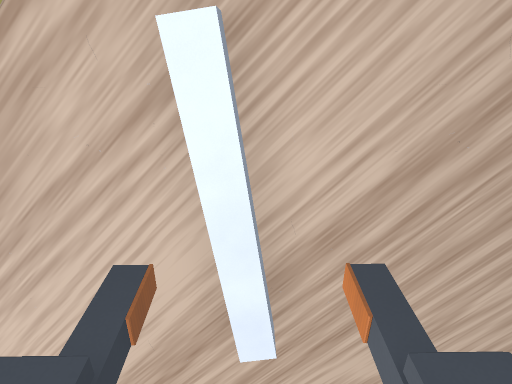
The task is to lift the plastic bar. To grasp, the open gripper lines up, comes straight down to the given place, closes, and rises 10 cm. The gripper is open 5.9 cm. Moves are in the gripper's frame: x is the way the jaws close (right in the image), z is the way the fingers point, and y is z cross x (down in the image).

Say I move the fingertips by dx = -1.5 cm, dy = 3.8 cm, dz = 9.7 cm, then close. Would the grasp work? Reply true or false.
true

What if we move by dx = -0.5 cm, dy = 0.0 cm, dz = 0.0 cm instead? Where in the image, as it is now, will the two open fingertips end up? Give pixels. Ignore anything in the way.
(138, 275) and (327, 274)

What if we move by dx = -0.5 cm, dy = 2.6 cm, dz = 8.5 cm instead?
(190, 215) and (291, 214)

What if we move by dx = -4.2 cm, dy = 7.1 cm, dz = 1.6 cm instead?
(88, 379) and (221, 377)

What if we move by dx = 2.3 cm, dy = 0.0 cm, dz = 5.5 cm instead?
(235, 198) and (361, 198)

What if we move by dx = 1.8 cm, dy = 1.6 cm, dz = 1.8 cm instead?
(218, 277) and (371, 276)

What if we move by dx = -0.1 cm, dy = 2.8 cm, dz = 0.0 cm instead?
(161, 340) and (330, 338)

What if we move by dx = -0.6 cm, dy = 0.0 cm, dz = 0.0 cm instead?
(135, 276) and (324, 274)

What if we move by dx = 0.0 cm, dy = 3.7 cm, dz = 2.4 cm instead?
(180, 306) and (318, 305)
